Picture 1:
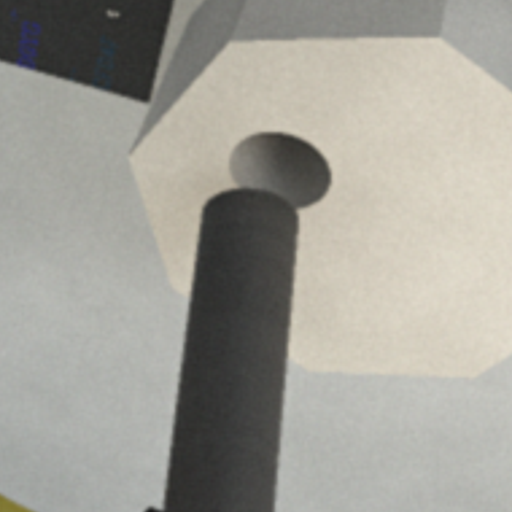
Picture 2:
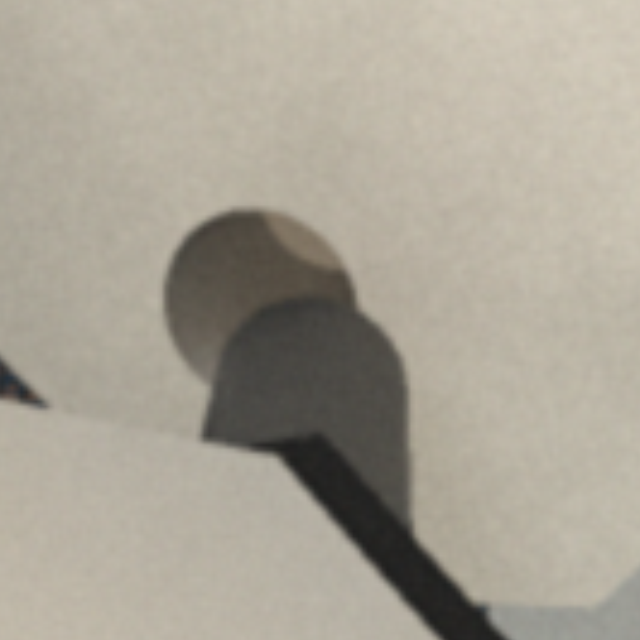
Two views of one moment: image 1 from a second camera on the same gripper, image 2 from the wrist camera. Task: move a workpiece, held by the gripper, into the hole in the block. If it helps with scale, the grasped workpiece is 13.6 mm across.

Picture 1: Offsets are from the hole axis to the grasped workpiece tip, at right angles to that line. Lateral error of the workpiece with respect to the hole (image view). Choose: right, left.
Left

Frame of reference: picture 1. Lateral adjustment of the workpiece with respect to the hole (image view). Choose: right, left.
Right

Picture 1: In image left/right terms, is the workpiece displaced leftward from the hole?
Yes

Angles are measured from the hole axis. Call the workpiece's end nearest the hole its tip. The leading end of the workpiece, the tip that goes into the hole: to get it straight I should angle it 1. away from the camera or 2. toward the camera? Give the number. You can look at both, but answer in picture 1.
1

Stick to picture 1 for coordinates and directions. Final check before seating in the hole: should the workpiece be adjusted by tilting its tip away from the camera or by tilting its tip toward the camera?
It should be adjusted by tilting its tip 7.3° away from the camera.

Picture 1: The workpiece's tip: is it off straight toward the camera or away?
Toward, by 7.3°.

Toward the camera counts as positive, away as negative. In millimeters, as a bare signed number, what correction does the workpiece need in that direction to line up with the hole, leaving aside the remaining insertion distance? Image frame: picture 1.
6

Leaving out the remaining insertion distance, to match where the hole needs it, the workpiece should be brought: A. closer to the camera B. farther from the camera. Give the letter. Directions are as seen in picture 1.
A

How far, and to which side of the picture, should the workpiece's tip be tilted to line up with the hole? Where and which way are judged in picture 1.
8.6° to the right

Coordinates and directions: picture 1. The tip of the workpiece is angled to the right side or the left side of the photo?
It is angled to the left side.
